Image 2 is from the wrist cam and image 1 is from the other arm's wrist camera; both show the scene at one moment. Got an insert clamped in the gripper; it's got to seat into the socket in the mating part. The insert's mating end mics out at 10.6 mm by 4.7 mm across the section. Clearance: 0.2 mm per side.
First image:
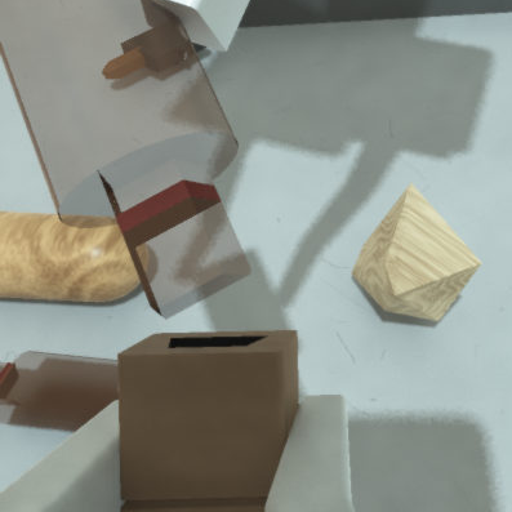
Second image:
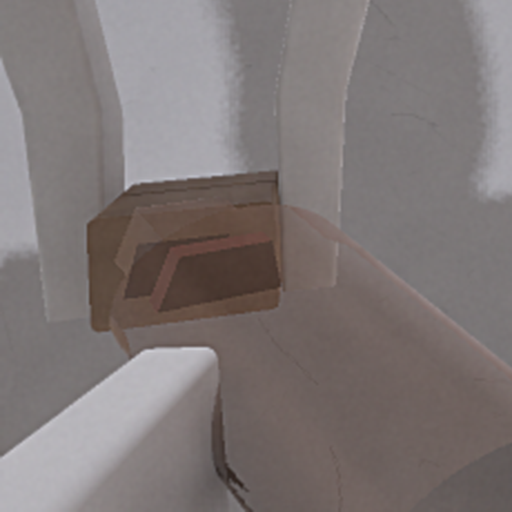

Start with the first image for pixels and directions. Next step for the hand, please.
Swing the insert's tail end 19° right and 25° toward the camera, pivoting on its tip. Turn it 5° counterclockwise, as seen from its tail end. Move the insert 1.5 mm right and 4.7 mm away from the camera. Then slide it straight in.
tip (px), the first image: [198, 294]
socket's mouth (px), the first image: [213, 341]
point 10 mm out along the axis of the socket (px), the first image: [212, 250]
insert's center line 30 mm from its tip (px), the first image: [102, 61]
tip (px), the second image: [176, 225]
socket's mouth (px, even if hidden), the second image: [185, 265]
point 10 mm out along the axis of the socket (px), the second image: [172, 288]
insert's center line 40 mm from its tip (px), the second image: [398, 449]
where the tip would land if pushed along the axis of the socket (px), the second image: [183, 214]
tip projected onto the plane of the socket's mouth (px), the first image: [199, 352]
